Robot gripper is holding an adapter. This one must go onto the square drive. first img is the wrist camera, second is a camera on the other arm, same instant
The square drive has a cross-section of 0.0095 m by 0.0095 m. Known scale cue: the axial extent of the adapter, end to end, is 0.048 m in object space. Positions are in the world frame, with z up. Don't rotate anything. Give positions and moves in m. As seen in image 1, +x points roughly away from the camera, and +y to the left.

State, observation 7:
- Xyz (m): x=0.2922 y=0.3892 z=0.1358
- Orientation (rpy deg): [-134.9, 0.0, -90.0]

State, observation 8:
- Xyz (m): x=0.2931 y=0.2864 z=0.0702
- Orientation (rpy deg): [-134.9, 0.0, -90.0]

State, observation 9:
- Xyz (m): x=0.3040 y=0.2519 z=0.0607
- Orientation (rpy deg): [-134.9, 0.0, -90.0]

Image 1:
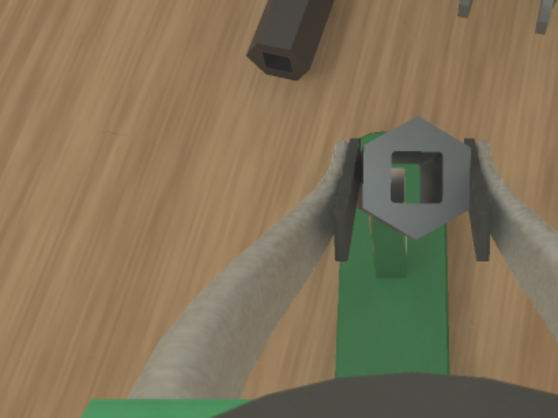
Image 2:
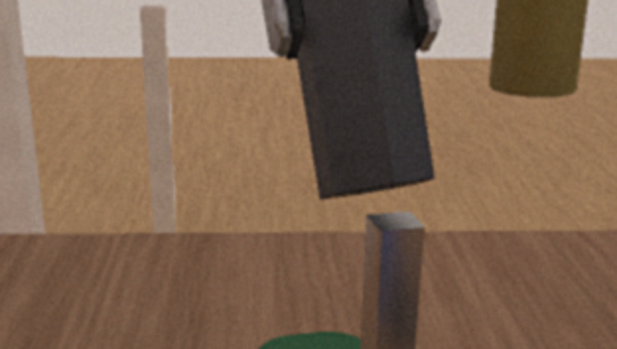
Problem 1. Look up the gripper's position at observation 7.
x=0.2922 y=0.3892 z=0.1358
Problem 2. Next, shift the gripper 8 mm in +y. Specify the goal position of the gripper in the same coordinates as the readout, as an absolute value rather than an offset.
x=0.3040 y=0.2599 z=0.0607
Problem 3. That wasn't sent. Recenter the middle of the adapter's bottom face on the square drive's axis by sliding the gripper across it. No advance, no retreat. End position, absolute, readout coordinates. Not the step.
x=0.3064 y=0.2554 z=0.0607
